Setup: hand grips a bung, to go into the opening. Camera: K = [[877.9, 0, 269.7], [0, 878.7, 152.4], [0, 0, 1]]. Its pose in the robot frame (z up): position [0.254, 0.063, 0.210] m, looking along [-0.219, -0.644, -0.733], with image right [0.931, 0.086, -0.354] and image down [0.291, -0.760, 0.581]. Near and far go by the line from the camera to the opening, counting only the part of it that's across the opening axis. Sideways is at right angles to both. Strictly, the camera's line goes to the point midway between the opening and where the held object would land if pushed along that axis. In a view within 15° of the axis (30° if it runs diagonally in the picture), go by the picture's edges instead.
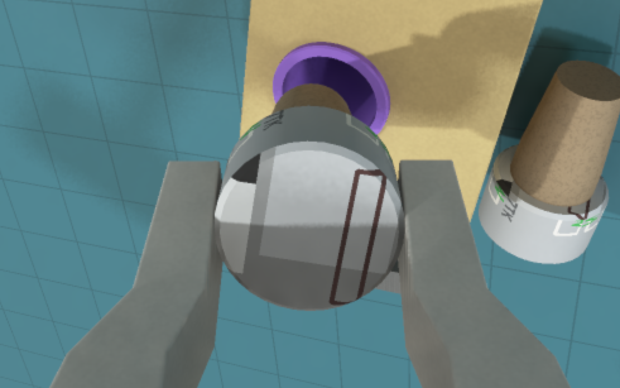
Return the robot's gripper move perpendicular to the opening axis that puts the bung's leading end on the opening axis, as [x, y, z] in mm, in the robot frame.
[0.4, -1.9, 0.0]
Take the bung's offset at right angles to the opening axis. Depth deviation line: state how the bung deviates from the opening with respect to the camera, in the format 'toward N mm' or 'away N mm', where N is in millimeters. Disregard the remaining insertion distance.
toward 2 mm
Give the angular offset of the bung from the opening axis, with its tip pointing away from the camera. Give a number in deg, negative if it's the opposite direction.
21.2
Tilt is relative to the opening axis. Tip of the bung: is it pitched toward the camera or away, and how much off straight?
Away, 21.2°
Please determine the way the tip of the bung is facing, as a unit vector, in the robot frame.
[-0.27, -0.29, -0.92]
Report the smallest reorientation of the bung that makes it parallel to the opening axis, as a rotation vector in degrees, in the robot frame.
[17, -16, 0]
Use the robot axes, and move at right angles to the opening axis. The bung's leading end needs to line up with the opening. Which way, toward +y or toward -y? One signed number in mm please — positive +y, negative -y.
-2
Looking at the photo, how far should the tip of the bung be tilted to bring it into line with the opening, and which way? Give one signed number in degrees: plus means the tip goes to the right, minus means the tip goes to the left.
9.9°
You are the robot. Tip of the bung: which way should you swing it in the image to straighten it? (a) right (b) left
a
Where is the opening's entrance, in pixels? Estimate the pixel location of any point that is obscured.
(328, 99)
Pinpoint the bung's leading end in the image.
(311, 121)
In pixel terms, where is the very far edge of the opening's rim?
(309, 132)
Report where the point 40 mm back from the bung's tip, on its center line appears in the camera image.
(309, 211)
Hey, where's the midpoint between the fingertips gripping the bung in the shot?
(309, 193)
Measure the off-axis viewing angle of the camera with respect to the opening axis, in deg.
38.0 degrees
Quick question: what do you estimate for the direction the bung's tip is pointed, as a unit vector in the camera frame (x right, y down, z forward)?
[0.05, -0.39, 0.92]
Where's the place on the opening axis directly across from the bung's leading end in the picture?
(311, 129)
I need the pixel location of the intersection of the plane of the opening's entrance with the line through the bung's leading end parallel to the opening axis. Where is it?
(328, 91)
